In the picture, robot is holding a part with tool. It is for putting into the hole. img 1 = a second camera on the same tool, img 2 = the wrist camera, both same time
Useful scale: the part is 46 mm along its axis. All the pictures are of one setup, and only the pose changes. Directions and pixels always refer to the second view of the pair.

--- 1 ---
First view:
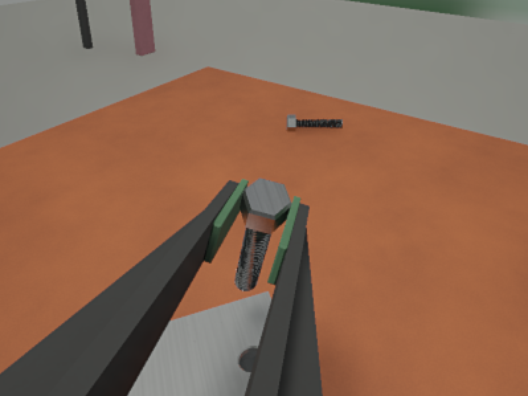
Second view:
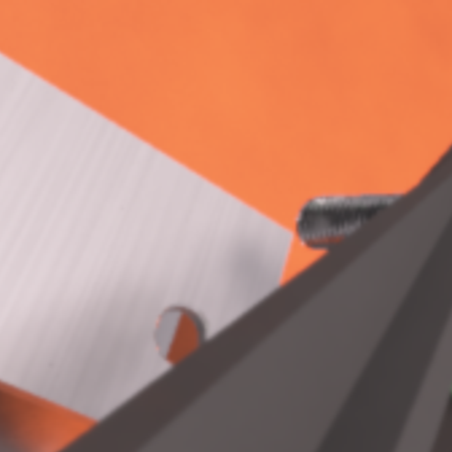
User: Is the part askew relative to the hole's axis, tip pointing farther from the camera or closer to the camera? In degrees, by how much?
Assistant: Farther, 11 degrees
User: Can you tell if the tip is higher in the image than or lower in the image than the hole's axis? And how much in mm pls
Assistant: Higher, 6.8 mm
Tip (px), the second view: [316, 222]
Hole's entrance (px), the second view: [183, 334]

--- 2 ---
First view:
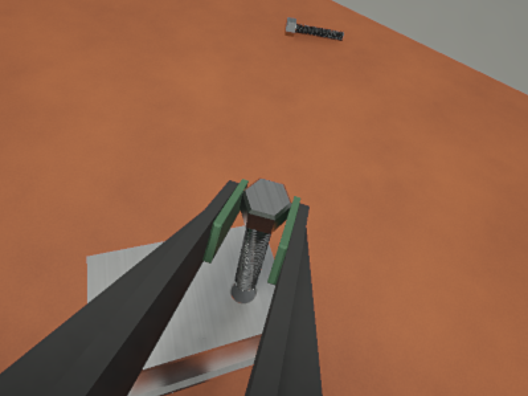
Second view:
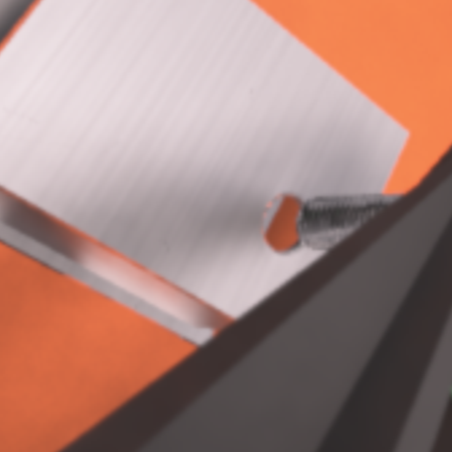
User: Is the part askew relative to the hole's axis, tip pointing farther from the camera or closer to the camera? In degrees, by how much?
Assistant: 0 degrees
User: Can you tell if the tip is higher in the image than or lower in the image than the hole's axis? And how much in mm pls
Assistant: 0.0 mm
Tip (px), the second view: [316, 222]
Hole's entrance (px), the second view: [289, 223]

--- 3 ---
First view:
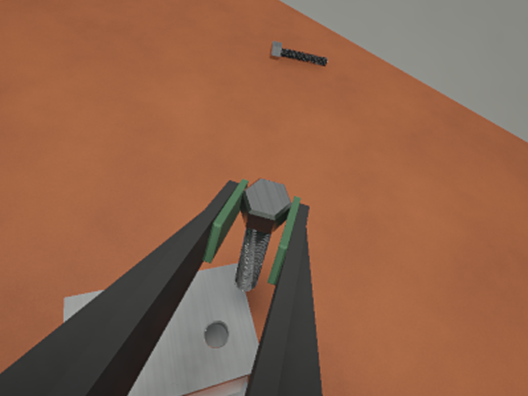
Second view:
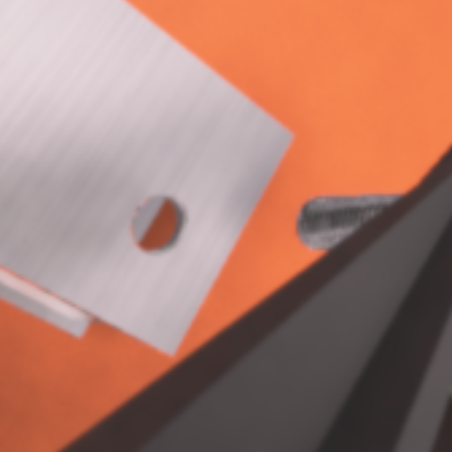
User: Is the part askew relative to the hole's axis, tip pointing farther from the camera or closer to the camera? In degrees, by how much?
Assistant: Farther, 2 degrees
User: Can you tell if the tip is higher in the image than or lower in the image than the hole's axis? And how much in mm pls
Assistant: Higher, 1.7 mm
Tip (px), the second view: [316, 222]
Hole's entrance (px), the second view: [160, 223]

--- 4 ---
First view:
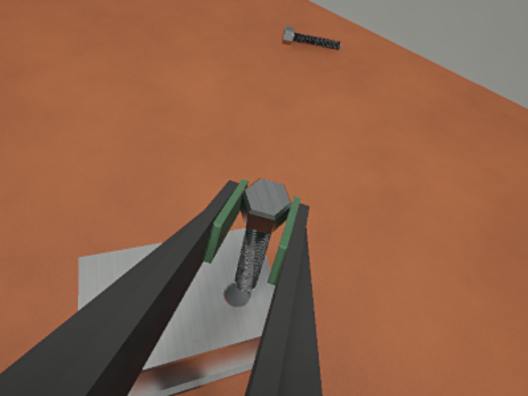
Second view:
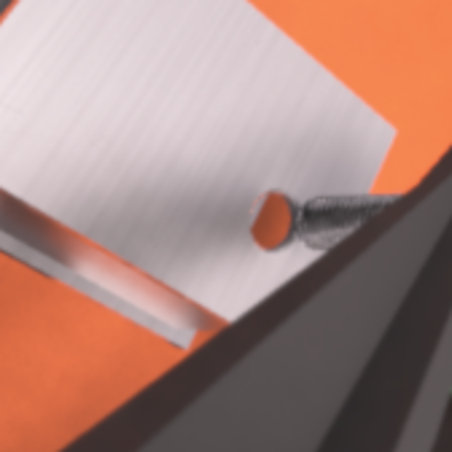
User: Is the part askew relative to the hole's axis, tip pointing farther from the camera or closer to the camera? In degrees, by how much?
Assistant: Farther, 2 degrees
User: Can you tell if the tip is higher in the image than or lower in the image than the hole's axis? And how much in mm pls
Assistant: Lower, 0.5 mm
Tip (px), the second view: [316, 222]
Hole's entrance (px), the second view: [276, 220]

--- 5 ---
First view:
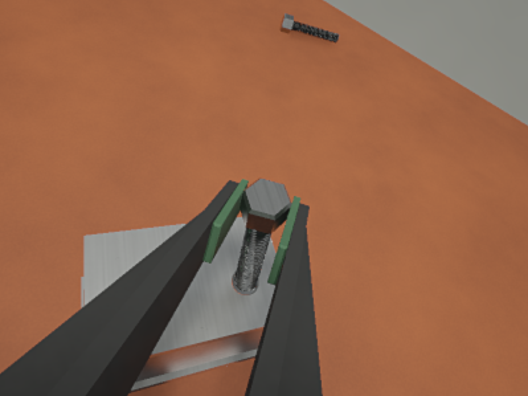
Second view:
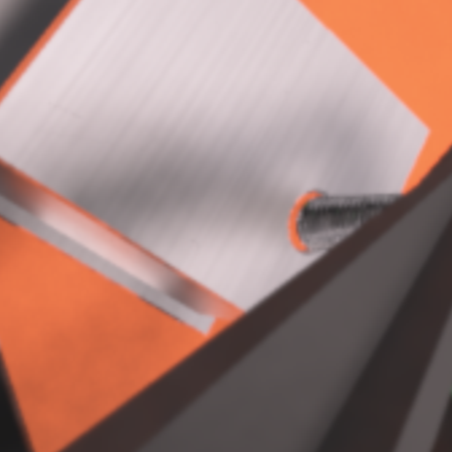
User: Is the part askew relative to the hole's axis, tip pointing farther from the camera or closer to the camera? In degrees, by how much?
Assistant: Farther, 5 degrees
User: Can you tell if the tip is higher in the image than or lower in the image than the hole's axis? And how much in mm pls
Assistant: 0.0 mm
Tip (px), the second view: [316, 222]
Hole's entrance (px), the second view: [313, 222]
